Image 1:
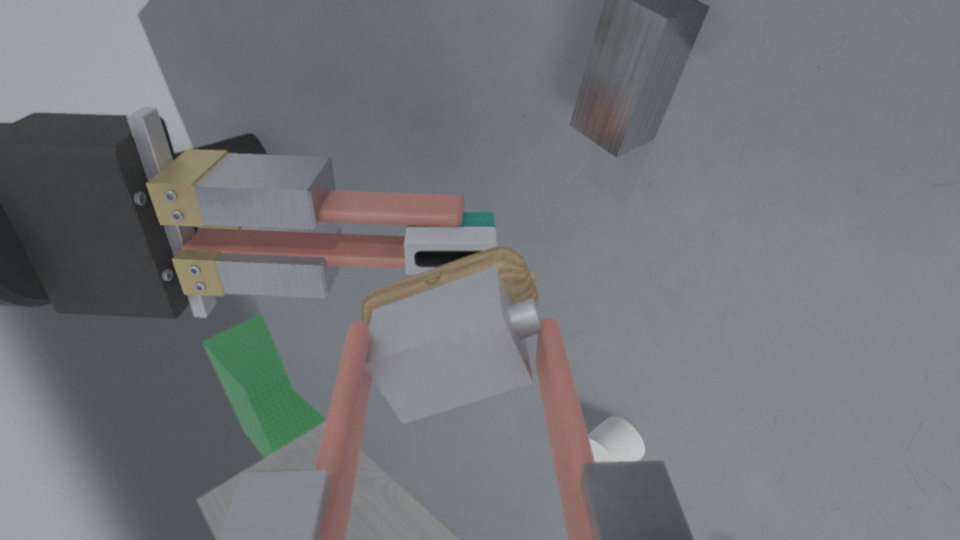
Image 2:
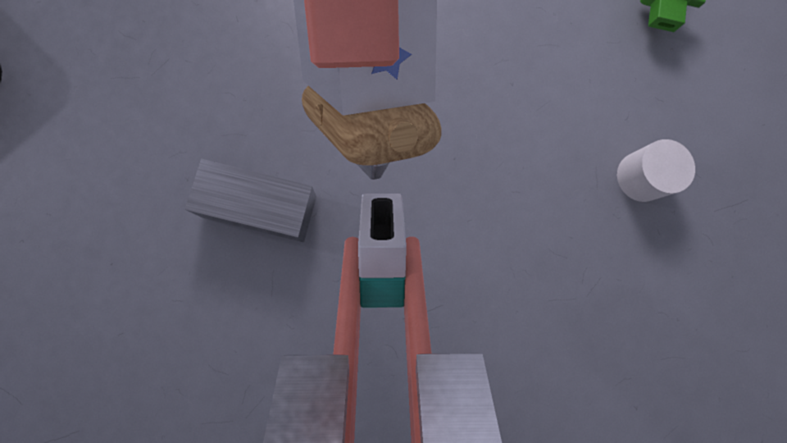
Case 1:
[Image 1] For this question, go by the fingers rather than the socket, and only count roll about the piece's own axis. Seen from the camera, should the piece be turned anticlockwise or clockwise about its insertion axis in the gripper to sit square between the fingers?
Clockwise

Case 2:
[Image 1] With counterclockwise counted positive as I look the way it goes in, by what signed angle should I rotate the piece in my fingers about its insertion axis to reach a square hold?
-22.1°

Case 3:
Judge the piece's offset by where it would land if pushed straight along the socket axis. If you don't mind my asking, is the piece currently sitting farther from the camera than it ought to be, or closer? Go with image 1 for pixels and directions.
closer

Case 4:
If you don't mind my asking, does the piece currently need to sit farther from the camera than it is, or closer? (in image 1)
farther

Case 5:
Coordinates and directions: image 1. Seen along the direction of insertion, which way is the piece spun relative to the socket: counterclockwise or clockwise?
It's spun counterclockwise.

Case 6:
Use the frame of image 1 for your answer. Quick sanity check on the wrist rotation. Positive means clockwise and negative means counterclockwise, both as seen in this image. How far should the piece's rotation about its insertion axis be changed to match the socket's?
22.1°

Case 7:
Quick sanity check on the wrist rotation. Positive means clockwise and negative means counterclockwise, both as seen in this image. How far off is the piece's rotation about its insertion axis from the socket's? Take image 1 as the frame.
-22.1°

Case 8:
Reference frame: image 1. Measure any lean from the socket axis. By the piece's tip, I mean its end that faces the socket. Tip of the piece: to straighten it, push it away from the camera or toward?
Toward
